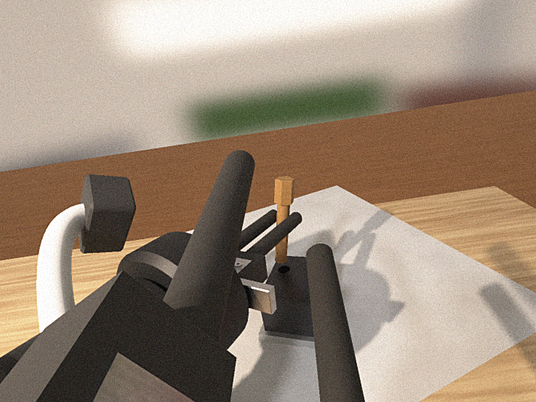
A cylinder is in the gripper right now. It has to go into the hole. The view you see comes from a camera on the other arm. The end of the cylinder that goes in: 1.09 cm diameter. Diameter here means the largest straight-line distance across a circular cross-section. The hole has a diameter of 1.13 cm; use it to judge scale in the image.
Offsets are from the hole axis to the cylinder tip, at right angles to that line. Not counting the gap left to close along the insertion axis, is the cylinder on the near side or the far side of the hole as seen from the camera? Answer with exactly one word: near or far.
far
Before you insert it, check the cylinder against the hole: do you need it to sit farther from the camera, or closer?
Closer
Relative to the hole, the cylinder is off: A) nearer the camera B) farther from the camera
B
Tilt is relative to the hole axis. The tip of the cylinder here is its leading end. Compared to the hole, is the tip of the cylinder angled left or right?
Left.
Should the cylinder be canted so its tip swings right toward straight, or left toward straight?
Right
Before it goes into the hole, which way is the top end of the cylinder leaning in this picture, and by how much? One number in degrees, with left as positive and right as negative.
-11°
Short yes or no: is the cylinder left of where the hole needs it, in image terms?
Yes
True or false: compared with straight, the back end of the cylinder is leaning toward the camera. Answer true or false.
false
